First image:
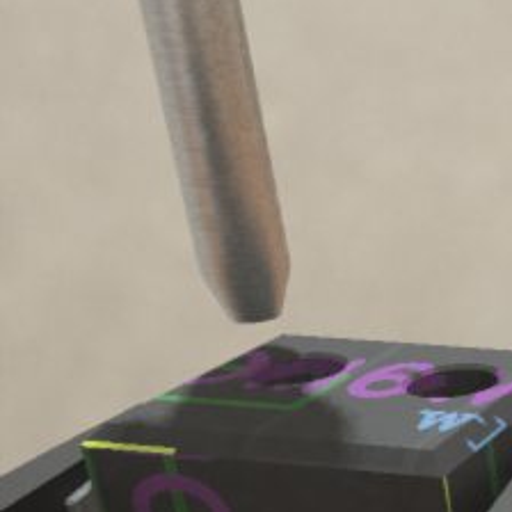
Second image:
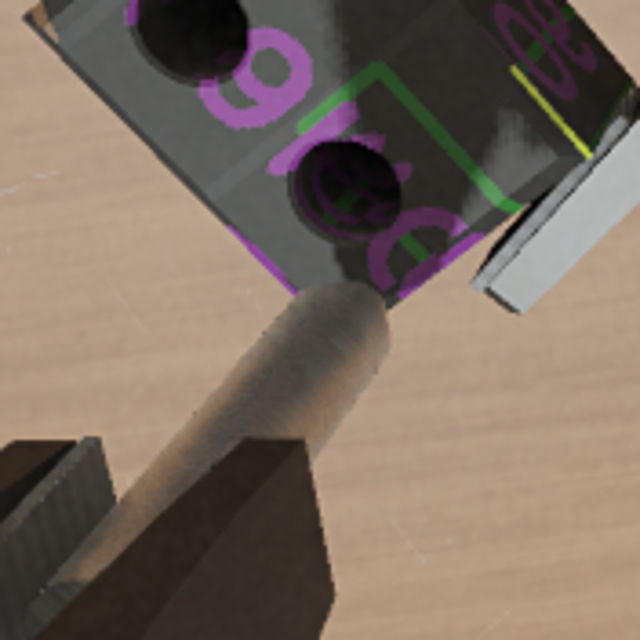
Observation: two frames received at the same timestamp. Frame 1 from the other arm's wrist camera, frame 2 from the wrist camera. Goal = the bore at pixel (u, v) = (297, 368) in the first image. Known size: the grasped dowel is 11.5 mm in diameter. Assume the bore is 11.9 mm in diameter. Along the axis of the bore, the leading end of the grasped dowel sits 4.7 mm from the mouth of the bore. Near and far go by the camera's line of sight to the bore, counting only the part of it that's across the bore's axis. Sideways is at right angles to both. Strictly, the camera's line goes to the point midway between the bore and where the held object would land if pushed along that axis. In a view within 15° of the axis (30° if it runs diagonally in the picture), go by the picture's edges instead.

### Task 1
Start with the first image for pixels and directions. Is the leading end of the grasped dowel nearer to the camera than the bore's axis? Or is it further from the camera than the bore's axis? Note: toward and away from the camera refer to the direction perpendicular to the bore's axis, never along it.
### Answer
Further

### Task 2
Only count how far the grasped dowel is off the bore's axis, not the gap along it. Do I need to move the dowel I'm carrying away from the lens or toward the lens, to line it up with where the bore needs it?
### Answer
I need to move it toward the lens.
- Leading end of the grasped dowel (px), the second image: (355, 308)
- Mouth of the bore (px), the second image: (346, 192)

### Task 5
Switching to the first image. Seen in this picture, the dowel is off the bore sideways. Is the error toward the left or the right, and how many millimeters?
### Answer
Toward the left, 4 mm

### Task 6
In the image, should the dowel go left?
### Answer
No
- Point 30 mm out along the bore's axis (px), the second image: (255, 292)
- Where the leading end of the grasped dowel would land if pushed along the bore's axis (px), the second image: (368, 293)

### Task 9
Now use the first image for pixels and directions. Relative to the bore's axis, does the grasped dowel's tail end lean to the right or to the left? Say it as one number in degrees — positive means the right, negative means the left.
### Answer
0
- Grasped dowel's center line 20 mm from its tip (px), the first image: (226, 174)
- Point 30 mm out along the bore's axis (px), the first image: (253, 147)
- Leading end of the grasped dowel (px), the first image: (255, 316)

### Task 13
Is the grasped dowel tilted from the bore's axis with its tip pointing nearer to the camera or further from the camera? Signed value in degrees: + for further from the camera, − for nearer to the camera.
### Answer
0
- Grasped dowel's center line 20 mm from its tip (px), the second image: (299, 381)
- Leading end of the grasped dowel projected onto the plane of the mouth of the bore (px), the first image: (262, 347)
